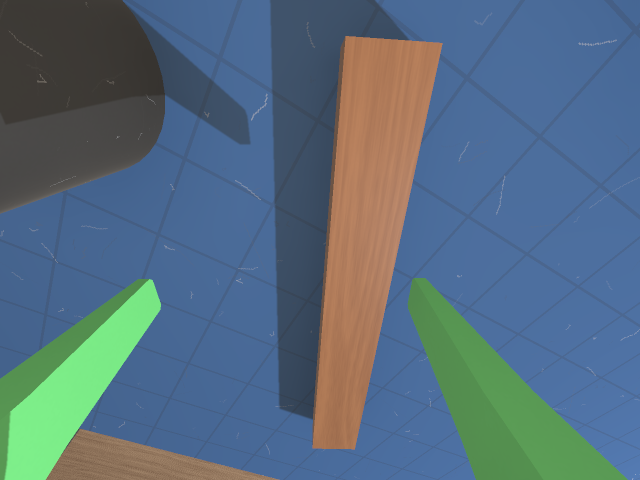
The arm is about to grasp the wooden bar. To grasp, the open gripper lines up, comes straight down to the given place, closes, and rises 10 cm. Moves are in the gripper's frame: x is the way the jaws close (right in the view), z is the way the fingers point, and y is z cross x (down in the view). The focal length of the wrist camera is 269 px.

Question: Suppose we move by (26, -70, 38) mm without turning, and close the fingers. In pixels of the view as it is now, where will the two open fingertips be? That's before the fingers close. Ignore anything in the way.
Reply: (244, 36) and (489, 37)

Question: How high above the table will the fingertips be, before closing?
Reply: 6 mm

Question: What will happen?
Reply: It's held firmly, and lifts cleanly.
